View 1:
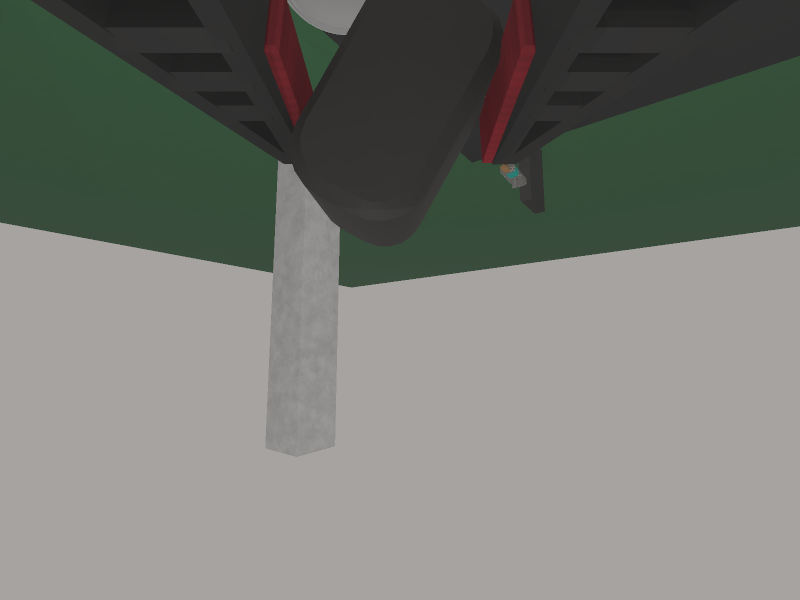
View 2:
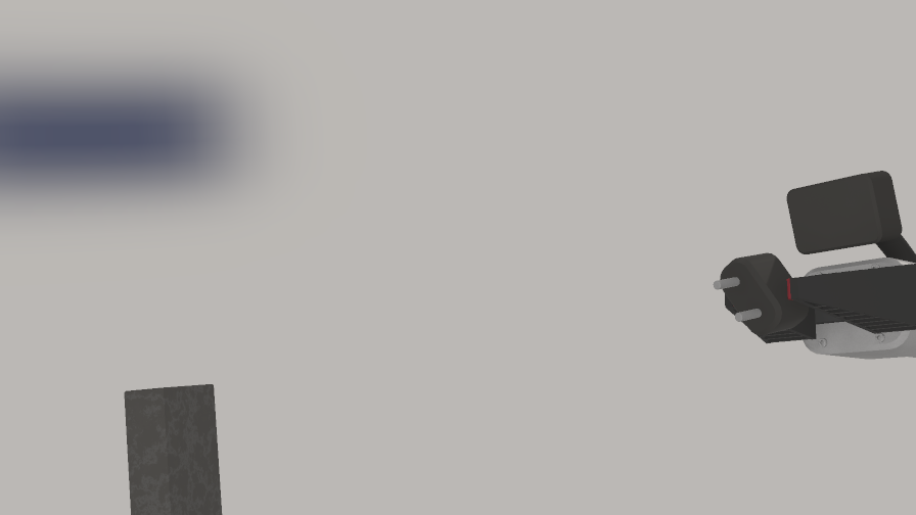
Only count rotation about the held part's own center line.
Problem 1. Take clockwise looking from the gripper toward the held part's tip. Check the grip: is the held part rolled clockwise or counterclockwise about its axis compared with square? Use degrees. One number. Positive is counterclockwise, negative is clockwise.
-29

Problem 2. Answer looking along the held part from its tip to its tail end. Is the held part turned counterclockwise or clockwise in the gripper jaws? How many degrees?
Counterclockwise, 29°

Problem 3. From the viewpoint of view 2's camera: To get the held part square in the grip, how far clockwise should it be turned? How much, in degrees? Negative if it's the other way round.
29

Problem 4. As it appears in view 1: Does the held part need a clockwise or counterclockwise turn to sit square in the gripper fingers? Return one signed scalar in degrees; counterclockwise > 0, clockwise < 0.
29
